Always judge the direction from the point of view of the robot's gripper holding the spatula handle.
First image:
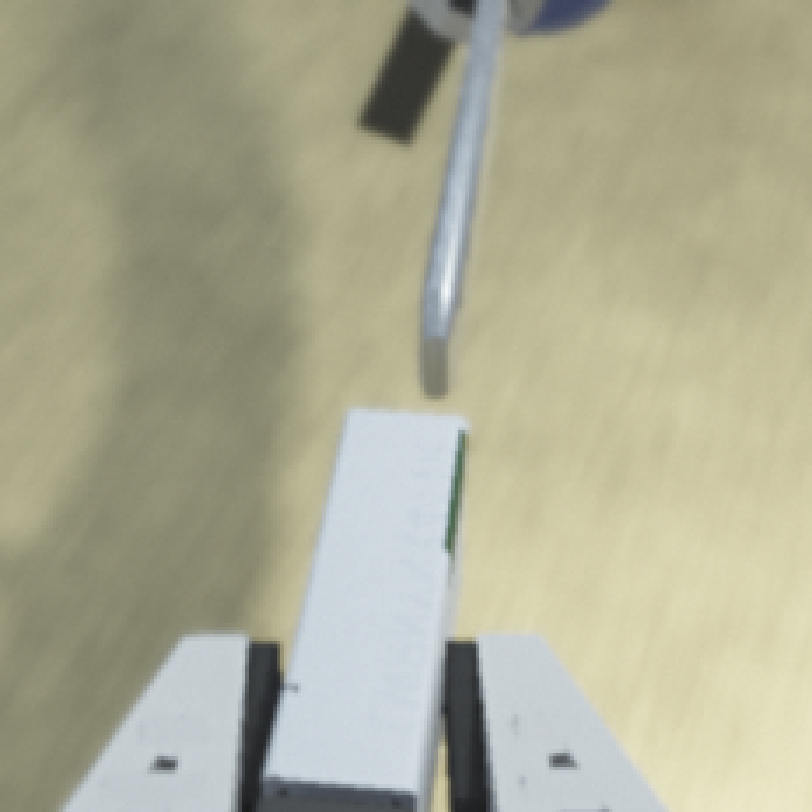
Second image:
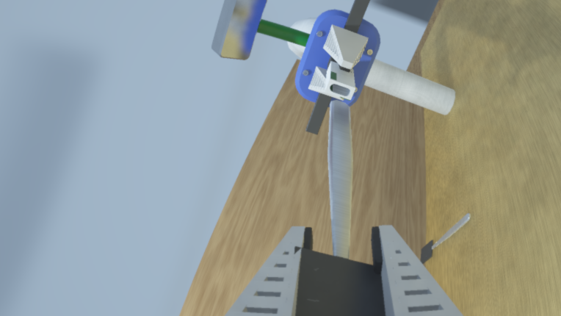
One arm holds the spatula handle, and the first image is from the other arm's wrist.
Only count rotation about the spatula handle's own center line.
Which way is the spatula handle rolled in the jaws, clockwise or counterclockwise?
clockwise
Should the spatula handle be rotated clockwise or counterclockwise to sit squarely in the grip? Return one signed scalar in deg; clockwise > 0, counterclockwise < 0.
-21
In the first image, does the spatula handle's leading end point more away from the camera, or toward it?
toward
